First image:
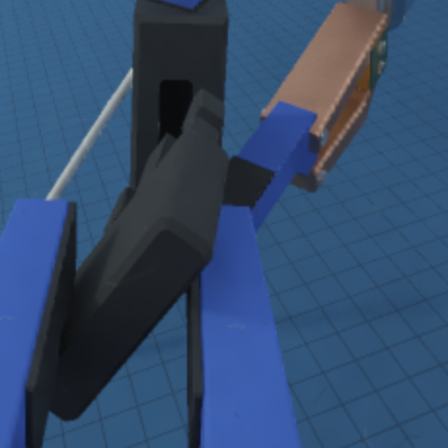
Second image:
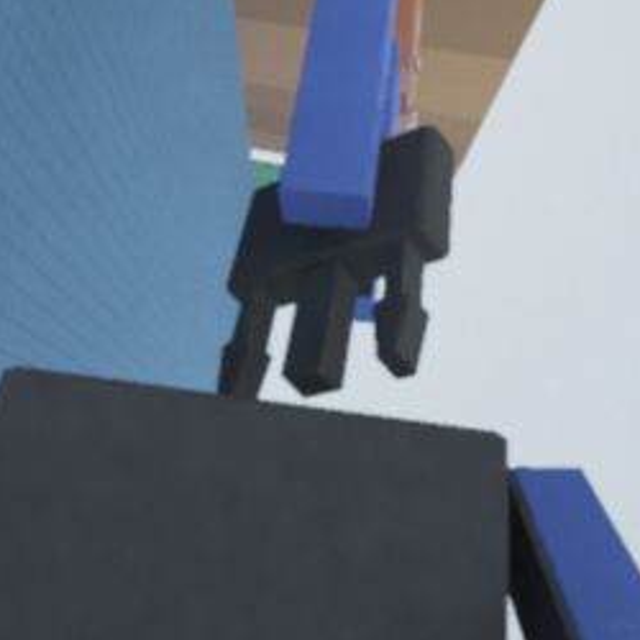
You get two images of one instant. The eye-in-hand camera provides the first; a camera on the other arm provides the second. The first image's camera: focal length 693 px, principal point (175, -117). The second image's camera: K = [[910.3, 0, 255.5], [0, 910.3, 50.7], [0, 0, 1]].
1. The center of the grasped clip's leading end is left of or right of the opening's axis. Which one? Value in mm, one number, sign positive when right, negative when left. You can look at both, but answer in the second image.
5.2
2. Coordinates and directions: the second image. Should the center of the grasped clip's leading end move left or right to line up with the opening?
Left
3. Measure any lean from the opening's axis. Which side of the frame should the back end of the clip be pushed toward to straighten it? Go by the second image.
Left
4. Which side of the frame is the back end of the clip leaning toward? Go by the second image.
Right
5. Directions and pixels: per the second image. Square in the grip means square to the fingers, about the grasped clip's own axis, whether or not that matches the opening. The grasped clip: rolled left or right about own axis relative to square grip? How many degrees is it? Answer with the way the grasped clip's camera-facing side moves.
31.4° left
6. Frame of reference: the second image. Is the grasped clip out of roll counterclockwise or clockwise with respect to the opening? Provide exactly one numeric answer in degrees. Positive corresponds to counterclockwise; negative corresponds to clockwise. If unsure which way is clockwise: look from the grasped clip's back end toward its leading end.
-31.4
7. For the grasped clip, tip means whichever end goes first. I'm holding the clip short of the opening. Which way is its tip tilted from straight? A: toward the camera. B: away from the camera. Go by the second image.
A
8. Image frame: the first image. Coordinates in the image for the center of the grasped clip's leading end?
(170, 152)
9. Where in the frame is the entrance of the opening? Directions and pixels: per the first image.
(173, 157)
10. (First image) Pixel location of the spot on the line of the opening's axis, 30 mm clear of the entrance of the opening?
(171, 273)
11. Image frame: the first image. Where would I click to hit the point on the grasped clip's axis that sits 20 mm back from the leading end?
(147, 224)
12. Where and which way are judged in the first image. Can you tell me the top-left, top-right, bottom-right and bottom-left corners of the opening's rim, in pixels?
(159, 79), (193, 80), (186, 232), (154, 230)
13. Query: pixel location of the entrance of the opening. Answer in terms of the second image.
(262, 426)
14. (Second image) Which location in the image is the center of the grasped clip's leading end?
(310, 385)
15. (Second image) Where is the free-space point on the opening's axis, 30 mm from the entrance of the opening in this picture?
(298, 225)
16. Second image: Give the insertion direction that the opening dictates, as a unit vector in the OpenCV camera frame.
[-0.18, 0.71, -0.68]
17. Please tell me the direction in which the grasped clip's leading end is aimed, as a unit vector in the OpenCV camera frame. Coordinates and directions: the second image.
[-0.21, 0.58, -0.79]
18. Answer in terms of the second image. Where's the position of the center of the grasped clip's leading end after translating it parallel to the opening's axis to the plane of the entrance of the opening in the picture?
(303, 434)
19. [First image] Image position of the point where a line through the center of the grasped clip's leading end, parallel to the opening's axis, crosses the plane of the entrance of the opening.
(171, 133)
